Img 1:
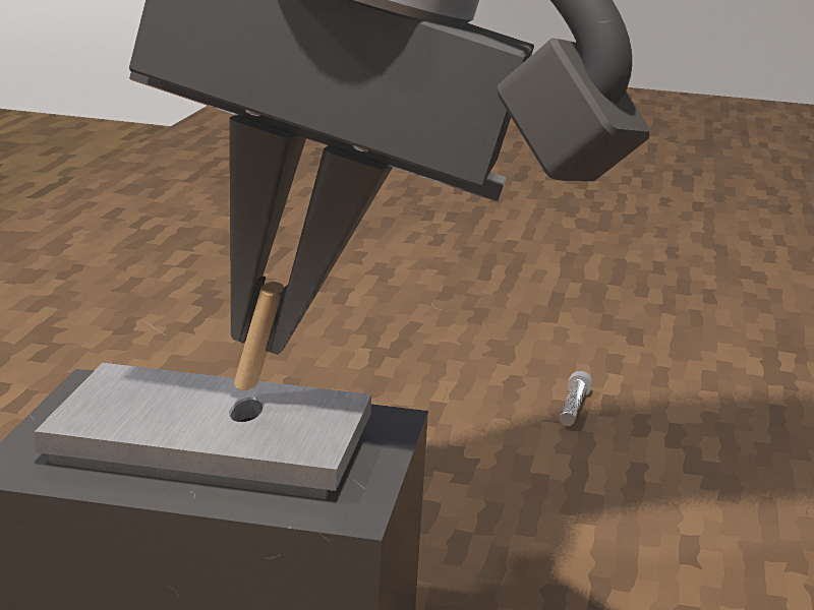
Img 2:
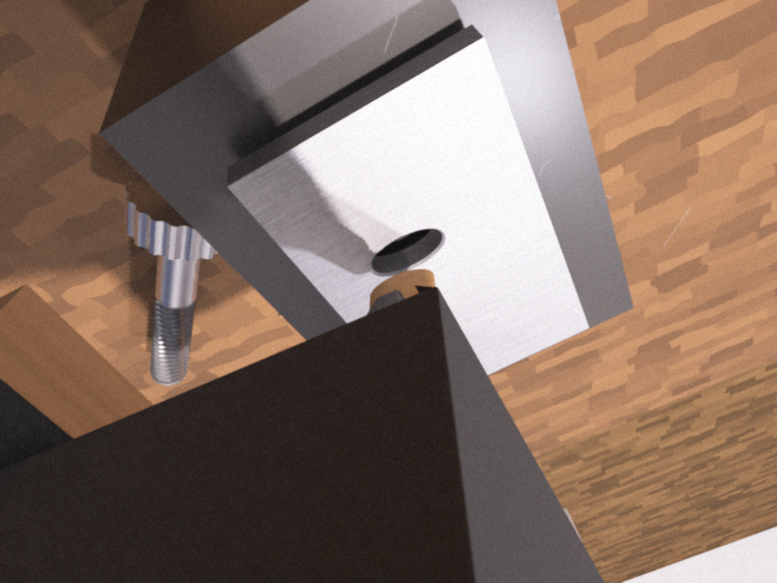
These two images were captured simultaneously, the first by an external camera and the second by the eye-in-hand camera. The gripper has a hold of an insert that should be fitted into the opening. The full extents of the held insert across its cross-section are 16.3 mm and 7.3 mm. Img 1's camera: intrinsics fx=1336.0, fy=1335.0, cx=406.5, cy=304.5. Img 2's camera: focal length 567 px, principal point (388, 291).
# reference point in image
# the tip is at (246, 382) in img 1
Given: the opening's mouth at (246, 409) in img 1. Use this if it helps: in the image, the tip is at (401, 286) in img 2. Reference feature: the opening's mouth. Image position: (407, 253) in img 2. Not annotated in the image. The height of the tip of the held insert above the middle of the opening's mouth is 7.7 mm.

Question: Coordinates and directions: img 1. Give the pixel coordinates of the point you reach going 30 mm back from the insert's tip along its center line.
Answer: (270, 299)

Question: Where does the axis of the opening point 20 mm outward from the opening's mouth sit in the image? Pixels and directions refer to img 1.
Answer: (247, 353)

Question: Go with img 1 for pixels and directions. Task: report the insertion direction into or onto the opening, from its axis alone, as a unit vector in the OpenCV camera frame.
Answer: [-0.05, 0.93, 0.35]

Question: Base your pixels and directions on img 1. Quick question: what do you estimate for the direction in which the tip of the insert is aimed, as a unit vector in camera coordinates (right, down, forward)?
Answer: [-0.29, 0.92, 0.27]

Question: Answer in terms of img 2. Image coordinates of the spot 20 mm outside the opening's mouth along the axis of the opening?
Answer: (428, 311)

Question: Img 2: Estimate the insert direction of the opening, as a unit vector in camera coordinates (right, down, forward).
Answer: [-0.20, -0.67, 0.72]

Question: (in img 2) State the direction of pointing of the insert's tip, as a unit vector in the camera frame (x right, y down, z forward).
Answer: [0.00, -0.56, 0.83]

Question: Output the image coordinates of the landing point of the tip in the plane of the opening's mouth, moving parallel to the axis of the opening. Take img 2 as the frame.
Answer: (394, 265)

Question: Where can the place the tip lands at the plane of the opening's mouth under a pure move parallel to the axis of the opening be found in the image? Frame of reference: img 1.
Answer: (245, 403)

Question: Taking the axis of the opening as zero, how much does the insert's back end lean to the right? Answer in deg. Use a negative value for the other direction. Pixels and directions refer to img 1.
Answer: 14

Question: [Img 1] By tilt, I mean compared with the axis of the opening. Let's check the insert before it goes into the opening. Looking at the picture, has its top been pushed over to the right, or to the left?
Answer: Right

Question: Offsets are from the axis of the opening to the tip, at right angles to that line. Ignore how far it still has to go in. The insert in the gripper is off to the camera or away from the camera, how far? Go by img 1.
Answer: Away from the camera, 4 mm.

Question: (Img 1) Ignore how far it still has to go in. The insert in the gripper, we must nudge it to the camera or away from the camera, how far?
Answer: To the camera, 4 mm.

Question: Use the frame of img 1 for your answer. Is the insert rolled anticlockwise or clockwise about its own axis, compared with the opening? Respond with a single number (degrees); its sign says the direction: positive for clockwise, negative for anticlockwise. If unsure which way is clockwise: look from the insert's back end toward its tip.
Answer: 0

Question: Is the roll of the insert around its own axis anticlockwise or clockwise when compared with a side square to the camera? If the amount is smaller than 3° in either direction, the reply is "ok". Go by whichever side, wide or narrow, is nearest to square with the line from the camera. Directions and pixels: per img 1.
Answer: Clockwise

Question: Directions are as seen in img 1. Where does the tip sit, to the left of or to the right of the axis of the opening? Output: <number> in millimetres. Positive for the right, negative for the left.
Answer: 0

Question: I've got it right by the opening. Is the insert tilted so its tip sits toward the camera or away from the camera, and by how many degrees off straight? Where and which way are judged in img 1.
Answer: Tip toward the camera, 2°

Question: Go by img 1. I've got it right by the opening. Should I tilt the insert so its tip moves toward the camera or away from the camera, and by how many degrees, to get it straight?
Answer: Tip away from the camera, 2°

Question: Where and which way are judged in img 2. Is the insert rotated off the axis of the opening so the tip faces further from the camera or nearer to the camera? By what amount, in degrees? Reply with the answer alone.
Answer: Further, 12°
